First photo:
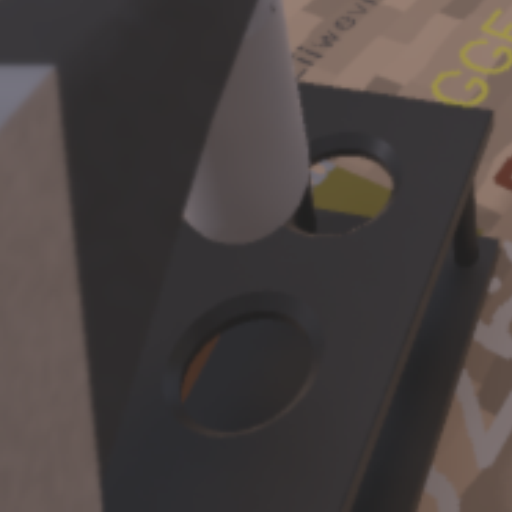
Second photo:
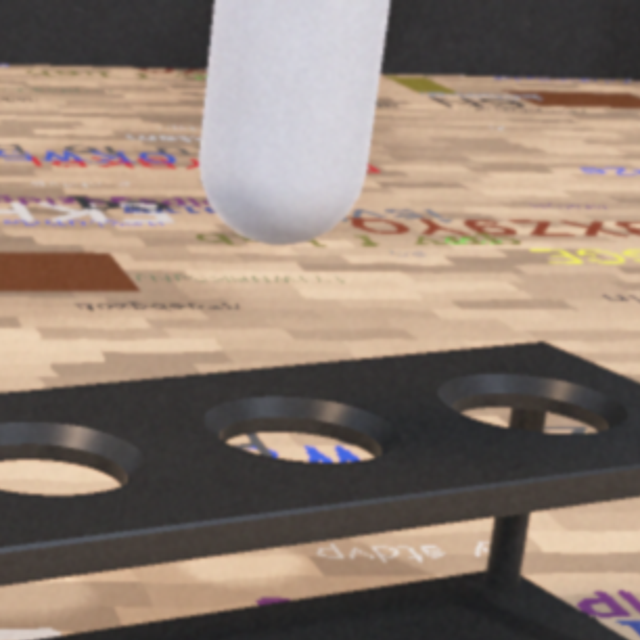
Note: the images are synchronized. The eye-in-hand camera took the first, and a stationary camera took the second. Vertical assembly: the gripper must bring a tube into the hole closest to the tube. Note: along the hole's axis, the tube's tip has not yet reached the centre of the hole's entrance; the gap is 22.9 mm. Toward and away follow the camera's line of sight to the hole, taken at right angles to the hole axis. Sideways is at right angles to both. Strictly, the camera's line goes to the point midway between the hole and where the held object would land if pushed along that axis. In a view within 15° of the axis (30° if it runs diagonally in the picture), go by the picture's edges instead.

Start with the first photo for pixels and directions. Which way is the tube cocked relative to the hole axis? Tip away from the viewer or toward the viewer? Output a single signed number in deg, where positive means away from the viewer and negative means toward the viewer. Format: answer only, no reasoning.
-1
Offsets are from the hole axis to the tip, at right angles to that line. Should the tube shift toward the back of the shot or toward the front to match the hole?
Toward the front
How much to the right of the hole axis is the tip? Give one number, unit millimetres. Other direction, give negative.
4.3
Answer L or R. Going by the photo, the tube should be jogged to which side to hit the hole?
L
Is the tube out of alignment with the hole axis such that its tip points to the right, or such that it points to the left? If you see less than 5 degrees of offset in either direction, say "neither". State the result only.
neither
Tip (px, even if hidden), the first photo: (252, 219)
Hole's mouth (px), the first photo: (245, 359)
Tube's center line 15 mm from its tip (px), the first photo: (237, 142)
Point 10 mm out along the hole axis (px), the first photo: (237, 313)
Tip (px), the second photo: (273, 241)
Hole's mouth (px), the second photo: (301, 427)
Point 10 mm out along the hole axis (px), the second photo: (310, 347)
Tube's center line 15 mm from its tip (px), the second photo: (288, 110)
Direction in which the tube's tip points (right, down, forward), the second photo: [-0.06, 0.92, 0.40]
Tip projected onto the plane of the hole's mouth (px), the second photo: (254, 429)
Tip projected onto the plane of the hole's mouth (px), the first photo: (270, 325)
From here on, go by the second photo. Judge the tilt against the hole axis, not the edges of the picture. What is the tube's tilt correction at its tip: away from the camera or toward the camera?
The tip needs 2° toward the camera.
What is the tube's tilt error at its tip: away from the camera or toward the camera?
The tip is off by 2° away from the camera.
